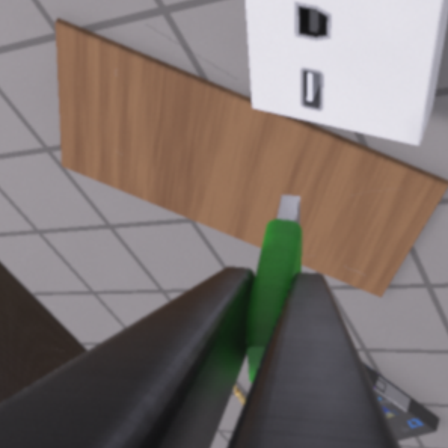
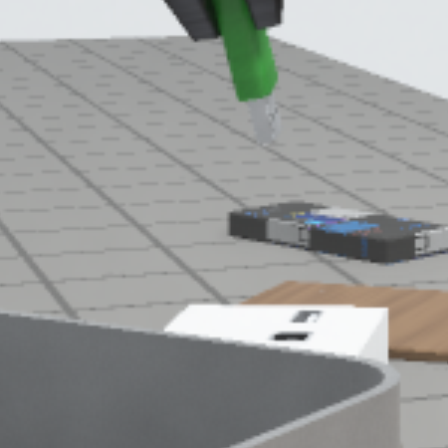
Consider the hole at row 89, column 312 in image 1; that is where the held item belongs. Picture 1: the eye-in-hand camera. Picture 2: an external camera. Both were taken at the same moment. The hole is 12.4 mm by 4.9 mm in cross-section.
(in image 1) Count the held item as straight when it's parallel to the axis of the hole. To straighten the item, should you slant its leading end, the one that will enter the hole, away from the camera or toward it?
toward

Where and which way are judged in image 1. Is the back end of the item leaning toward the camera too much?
Yes

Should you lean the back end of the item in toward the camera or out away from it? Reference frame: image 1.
away

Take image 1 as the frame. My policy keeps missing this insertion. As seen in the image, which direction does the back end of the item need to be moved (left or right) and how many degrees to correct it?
Left, 8 degrees

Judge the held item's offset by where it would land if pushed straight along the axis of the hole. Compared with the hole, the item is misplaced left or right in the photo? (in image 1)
Right
